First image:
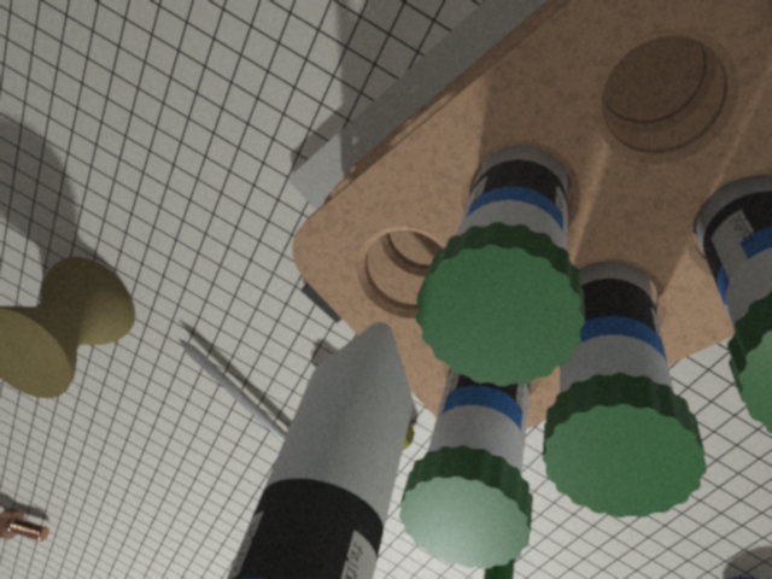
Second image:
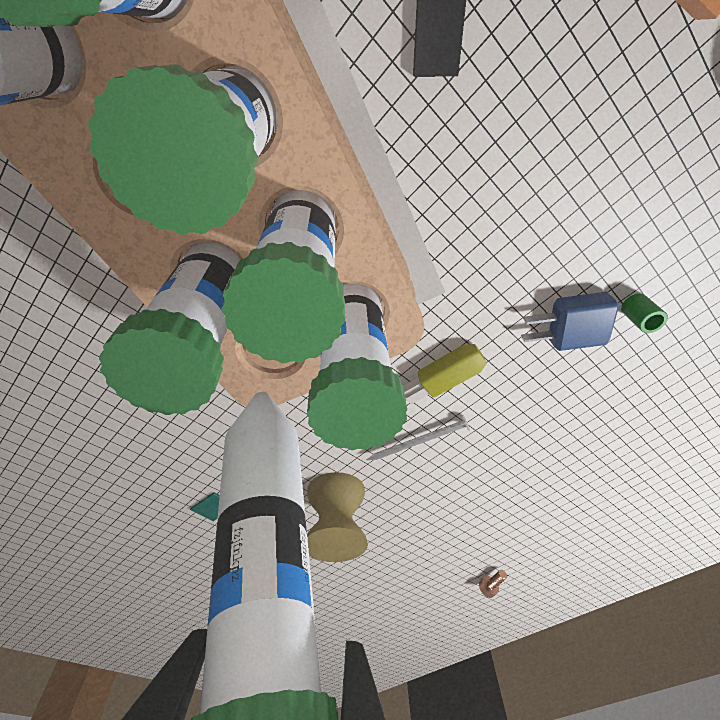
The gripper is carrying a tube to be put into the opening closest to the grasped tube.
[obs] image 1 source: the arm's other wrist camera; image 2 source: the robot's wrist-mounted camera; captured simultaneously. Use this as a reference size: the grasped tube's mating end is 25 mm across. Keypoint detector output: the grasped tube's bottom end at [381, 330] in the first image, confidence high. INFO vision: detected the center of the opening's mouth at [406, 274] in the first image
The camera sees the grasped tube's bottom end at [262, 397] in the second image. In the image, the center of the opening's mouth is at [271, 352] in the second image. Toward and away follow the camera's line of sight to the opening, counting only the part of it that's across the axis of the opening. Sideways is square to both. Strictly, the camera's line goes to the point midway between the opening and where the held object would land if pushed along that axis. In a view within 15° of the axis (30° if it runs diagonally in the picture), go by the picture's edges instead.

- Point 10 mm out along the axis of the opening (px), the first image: [398, 290]
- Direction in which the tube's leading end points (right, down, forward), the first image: [0.21, -0.62, 0.76]
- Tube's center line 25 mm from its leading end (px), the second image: [262, 445]
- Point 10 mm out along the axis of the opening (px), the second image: [267, 365]
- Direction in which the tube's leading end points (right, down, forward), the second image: [-0.18, -0.60, 0.78]
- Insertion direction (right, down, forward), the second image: [-0.04, -0.60, 0.80]
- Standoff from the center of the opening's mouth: 30 mm
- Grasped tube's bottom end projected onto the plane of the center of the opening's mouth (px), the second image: [271, 352]
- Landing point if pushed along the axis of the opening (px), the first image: [406, 275]
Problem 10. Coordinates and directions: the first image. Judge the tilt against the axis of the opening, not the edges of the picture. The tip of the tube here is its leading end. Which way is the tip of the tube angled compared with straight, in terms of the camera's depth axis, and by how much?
Toward the camera, 7°
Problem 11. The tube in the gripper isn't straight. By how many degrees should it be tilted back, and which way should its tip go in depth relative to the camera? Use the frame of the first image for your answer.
7°, tip away from the camera
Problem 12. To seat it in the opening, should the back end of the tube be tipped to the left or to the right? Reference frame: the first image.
left
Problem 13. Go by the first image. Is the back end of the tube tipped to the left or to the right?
right
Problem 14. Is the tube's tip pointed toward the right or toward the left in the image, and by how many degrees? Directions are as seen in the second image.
Toward the left, 8°
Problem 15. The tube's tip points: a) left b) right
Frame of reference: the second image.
a
